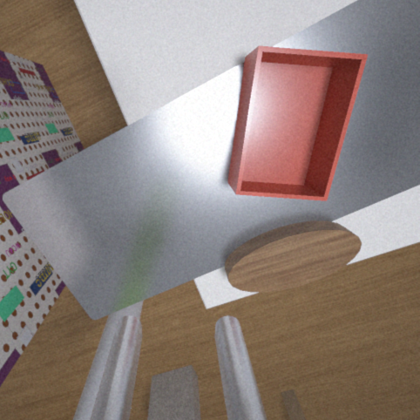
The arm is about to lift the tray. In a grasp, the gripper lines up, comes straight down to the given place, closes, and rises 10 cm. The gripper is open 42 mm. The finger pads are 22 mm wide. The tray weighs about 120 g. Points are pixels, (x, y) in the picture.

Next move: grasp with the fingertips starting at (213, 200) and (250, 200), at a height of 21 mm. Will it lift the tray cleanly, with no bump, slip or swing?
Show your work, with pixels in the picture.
Way in: clear.
Between the pads: nothing. They close 4 mm to the side of it.
Answer: No
